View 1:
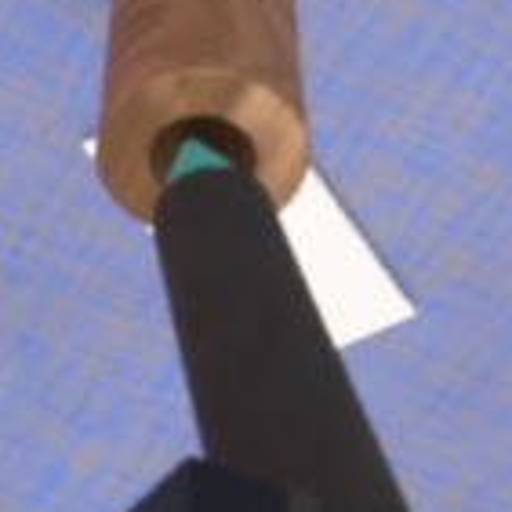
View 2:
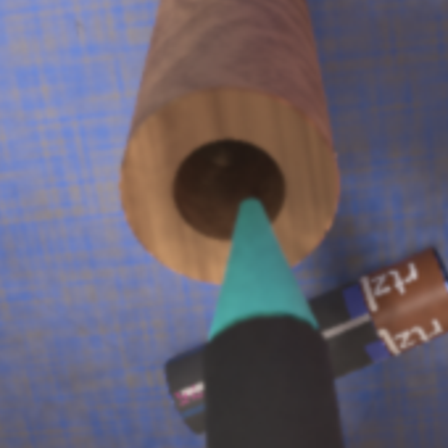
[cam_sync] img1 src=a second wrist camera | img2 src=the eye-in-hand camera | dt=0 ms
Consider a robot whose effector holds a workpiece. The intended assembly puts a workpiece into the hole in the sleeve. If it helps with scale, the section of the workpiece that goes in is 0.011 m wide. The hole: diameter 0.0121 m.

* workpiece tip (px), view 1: (191, 149)
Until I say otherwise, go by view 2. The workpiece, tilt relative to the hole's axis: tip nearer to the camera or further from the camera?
nearer
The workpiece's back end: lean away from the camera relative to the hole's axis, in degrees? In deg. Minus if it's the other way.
17
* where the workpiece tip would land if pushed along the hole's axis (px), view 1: (191, 142)
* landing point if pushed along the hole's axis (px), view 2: (250, 201)
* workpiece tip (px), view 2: (250, 207)
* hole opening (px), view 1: (202, 159)
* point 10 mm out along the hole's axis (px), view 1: (202, 214)
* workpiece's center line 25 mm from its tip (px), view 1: (220, 239)
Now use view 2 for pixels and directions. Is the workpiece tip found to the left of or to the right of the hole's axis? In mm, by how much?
right, 2.3 mm
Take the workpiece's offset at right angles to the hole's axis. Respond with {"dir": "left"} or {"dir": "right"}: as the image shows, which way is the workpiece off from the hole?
{"dir": "right"}
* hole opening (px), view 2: (229, 191)
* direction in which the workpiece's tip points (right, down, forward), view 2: [-0.09, -0.65, 0.75]
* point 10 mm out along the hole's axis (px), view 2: (228, 235)
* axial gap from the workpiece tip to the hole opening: 1.4 mm
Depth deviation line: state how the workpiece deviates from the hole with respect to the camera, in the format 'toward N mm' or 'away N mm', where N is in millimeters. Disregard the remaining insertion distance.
away 1.2 mm
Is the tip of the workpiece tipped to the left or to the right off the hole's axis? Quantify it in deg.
left, 3 degrees
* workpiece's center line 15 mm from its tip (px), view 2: (261, 313)
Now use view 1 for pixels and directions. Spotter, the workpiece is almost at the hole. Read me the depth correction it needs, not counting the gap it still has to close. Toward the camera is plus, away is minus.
-2.3 mm
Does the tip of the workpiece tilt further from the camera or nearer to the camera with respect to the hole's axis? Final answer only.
further
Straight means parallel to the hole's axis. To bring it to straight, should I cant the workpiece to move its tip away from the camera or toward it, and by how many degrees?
Tip toward the camera, 16°
